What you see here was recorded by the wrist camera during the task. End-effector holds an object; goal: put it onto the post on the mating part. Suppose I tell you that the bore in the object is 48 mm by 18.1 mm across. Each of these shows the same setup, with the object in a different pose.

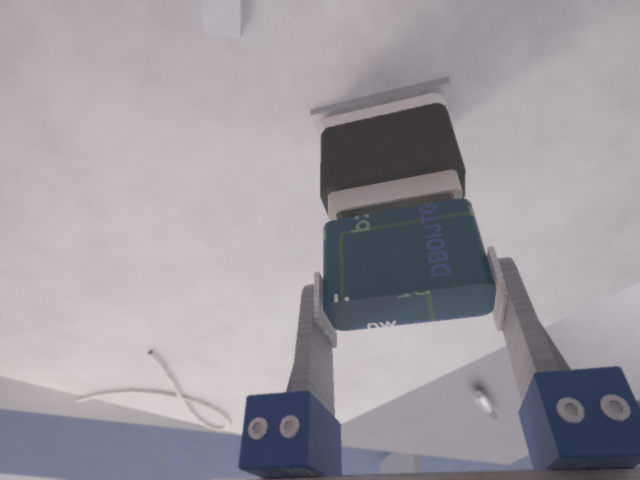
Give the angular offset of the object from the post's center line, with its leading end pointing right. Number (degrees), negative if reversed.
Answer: 0
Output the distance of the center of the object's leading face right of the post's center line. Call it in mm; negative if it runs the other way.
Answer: 0.0
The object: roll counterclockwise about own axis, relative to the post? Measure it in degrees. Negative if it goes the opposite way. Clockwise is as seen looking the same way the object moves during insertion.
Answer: 0

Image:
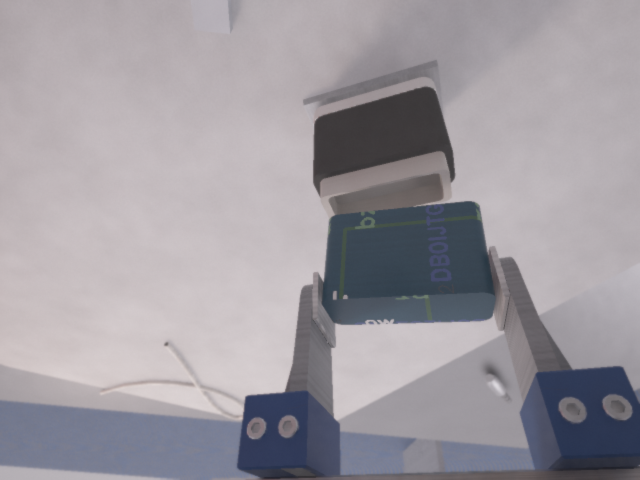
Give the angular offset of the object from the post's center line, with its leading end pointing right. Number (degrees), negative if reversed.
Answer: 5
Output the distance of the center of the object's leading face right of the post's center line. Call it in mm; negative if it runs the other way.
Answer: 4.7
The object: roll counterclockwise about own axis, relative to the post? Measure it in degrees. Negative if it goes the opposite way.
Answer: -3
